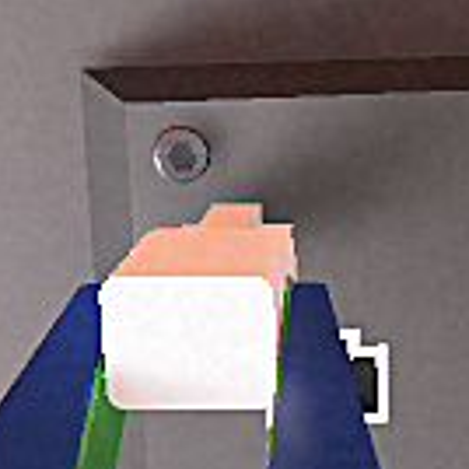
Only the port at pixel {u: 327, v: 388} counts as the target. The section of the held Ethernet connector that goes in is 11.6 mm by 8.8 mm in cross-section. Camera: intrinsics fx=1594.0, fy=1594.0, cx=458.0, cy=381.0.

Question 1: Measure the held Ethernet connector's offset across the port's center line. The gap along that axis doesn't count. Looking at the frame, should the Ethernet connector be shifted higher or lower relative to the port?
Lower
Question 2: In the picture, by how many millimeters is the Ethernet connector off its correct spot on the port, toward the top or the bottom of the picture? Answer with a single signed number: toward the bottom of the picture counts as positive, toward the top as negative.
-17.4 mm
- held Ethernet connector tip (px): [239, 254]
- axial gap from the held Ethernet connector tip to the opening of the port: 5.5 mm
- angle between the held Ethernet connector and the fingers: 28 degrees
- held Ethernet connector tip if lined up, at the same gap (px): [340, 401]
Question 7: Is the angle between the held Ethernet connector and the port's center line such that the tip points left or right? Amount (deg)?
18 degrees right
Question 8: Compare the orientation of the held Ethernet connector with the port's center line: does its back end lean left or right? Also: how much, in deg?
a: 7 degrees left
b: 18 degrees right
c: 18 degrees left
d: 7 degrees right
c
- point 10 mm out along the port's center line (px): [350, 413]
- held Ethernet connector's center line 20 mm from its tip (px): [213, 300]
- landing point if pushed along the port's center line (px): [229, 245]
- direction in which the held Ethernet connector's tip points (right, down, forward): [-0.01, -0.29, 0.96]
